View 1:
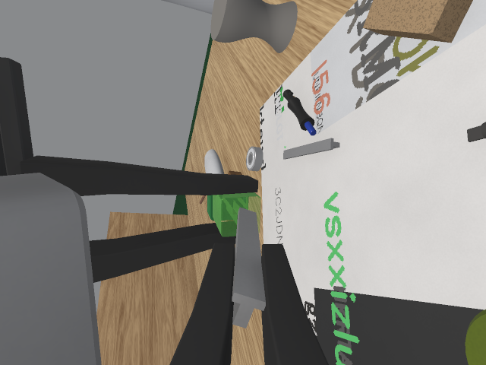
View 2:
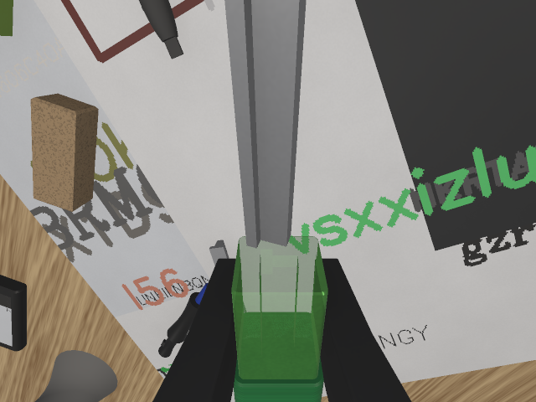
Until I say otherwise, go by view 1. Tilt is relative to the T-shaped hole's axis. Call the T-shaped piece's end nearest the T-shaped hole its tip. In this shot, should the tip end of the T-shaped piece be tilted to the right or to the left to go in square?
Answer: It should be tilted to the left.
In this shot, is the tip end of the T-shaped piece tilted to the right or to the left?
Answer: It's tilted to the right.
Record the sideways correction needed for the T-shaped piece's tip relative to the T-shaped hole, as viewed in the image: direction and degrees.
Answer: Left, 14°
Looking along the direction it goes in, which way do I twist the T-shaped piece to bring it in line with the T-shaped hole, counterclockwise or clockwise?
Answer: Twist it 18° counterclockwise.
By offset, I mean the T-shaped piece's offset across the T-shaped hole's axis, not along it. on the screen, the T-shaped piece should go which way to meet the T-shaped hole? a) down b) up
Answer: a
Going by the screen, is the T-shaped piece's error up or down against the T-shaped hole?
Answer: The error is up on the screen.
